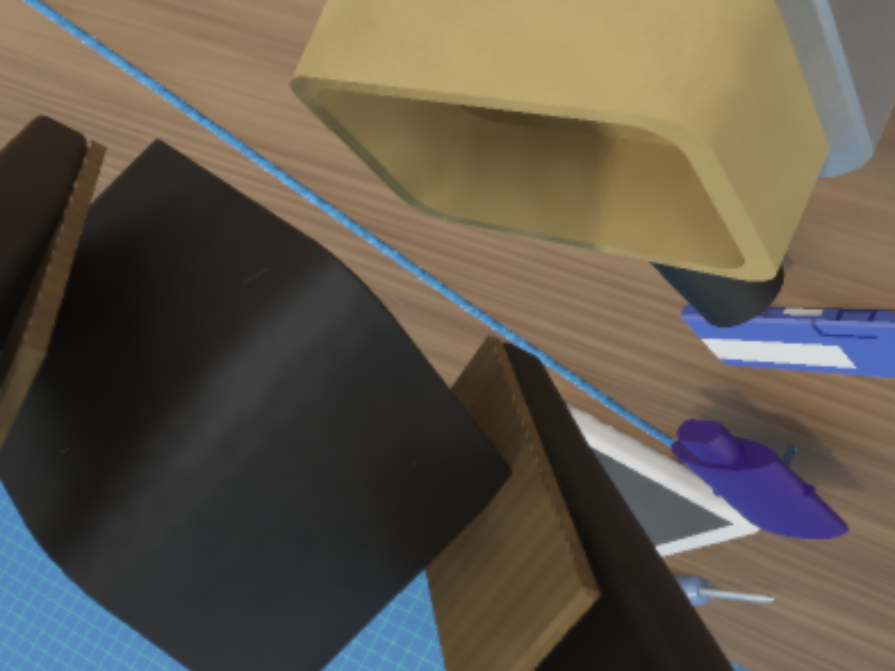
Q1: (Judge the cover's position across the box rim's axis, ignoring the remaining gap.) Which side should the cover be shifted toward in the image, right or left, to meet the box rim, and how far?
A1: Right, 12 mm

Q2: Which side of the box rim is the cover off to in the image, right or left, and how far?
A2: Left, 12 mm

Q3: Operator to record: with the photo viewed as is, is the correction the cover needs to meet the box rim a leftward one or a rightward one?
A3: Rightward

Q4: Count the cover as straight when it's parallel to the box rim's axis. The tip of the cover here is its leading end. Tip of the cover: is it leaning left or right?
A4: Right.

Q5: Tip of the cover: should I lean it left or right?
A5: Left.

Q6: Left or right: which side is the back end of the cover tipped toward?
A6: Left

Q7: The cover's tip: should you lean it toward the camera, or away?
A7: away

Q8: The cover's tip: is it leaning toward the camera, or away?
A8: toward

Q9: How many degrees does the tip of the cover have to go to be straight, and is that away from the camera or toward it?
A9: 2°, away from the camera

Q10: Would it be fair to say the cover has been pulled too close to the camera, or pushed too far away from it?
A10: pushed

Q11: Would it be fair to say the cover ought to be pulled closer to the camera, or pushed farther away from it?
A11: pulled
